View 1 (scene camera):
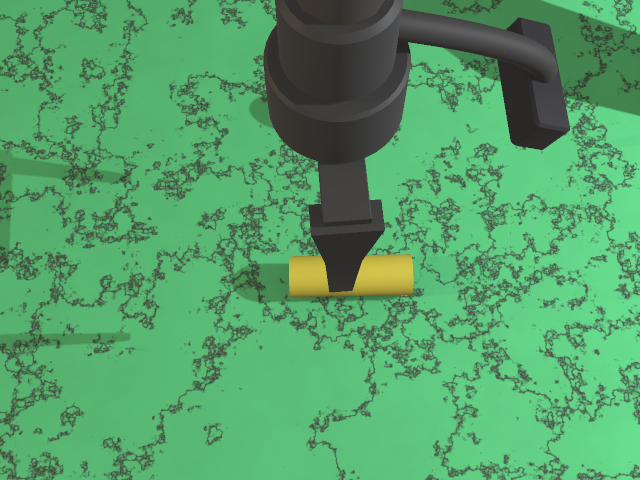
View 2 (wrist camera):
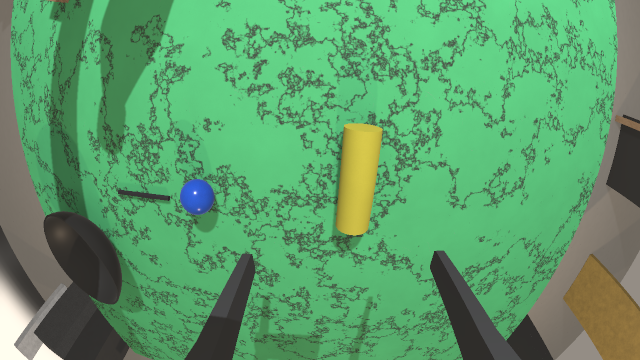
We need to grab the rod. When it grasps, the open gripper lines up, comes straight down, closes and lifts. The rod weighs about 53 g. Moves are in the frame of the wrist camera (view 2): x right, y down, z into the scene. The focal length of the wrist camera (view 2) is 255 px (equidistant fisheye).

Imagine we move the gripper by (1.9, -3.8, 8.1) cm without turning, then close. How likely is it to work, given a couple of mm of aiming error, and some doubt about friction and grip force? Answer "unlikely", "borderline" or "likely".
likely

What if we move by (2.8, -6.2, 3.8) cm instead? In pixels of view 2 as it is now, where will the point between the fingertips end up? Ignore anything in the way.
(379, 156)

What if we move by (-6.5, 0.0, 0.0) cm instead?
(230, 260)
